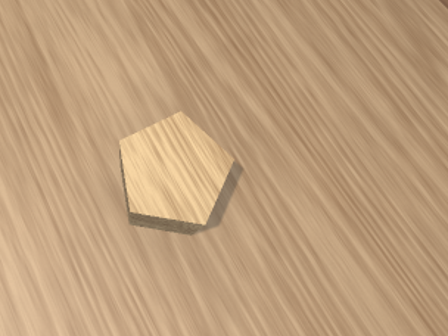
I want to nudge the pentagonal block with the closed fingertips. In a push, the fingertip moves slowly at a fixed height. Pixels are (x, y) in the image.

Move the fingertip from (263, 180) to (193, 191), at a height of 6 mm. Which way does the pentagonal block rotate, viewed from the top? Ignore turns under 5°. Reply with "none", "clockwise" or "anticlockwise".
none
